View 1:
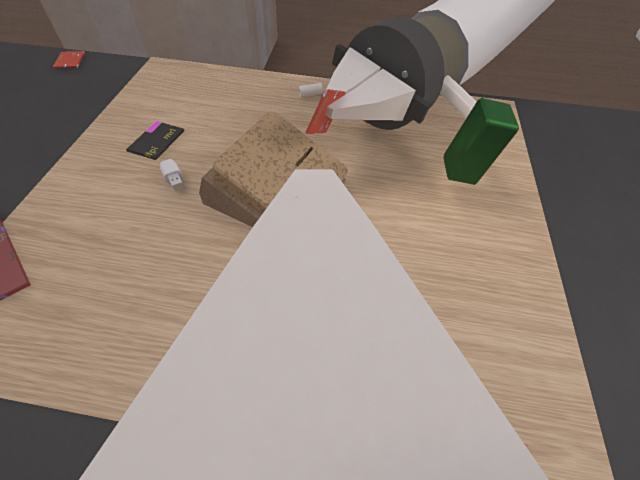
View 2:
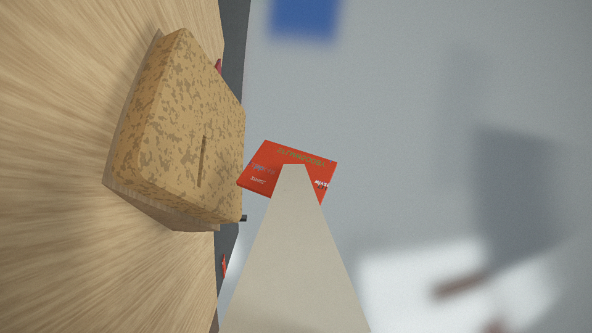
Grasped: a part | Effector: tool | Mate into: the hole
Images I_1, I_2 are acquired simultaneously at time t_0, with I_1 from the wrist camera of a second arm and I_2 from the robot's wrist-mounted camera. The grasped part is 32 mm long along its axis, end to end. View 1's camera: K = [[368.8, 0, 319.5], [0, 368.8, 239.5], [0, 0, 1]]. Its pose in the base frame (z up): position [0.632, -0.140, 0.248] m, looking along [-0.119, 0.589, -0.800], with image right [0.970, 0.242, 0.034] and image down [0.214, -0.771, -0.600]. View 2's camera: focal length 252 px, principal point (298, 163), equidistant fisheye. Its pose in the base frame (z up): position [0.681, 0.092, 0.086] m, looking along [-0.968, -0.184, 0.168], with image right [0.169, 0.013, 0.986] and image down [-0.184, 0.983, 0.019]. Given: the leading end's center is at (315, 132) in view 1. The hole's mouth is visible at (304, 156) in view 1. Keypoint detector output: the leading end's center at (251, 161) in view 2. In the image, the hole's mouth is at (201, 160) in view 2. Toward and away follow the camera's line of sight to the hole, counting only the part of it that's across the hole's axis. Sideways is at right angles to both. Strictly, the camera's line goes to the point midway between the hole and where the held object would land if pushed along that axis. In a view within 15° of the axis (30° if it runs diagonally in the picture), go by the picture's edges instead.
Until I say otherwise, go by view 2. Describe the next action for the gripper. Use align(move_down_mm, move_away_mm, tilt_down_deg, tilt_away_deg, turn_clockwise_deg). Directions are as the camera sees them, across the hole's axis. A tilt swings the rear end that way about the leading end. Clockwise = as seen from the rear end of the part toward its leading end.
align(-3.9, 0.1, -26, 6, -18)
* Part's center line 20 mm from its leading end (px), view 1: (328, 107)
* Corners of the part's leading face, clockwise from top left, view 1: (305, 132), (323, 131), (325, 133), (307, 134)
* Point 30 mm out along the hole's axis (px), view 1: (319, 130)
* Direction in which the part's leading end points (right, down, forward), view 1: [-0.43, 0.73, 0.53]
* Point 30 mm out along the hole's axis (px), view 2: (266, 148)
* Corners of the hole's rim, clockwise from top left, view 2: (203, 134), (206, 137), (200, 187), (197, 185)
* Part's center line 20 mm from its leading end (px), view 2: (297, 177)
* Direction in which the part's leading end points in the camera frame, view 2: [-0.92, -0.30, 0.24]
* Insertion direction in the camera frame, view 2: [-0.97, 0.14, 0.19]
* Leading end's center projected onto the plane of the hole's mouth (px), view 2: (203, 168)
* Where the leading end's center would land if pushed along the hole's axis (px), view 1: (305, 152)
